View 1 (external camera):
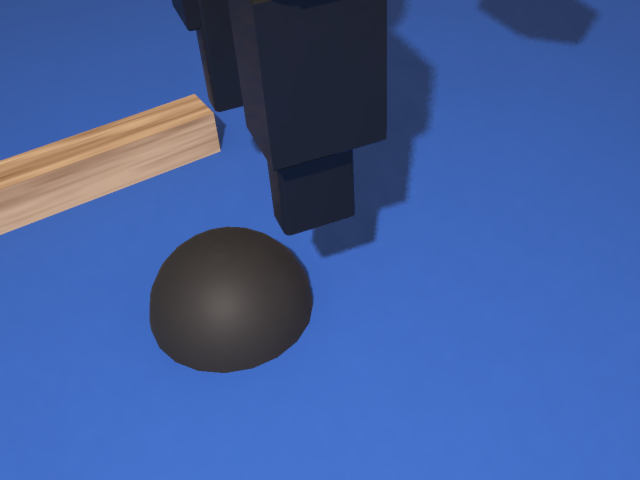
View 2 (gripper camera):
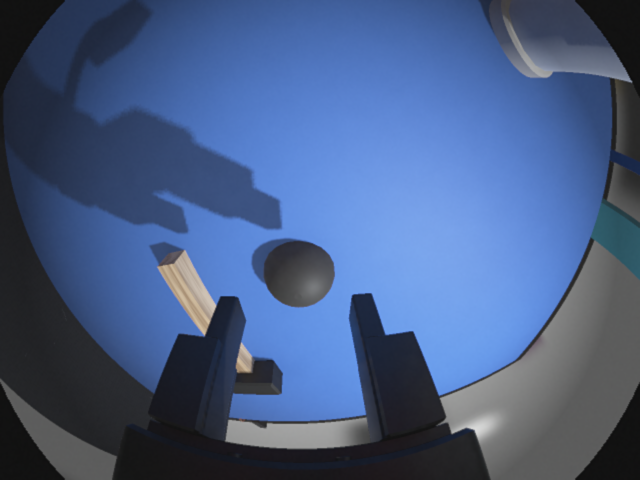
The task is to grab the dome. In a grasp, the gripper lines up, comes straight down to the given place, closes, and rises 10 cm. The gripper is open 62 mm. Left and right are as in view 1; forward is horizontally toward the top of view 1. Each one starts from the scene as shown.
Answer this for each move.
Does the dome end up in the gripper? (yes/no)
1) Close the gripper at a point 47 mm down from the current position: no
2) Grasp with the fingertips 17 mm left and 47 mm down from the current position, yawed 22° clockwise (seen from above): no
